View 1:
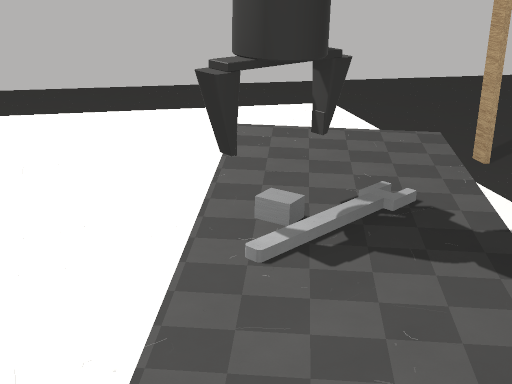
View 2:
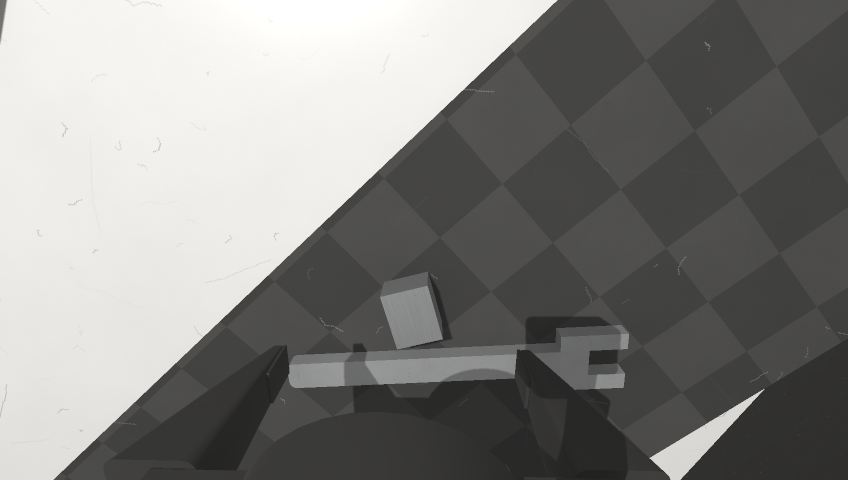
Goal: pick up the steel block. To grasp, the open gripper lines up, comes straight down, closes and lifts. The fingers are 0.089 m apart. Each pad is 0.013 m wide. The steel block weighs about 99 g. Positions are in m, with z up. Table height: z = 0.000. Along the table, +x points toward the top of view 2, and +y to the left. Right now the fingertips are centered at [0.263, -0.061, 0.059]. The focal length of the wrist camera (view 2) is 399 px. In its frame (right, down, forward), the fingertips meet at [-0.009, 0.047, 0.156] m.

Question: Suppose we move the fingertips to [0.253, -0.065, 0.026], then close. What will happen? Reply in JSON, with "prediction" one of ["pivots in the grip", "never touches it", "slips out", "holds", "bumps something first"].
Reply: {"prediction": "never touches it"}
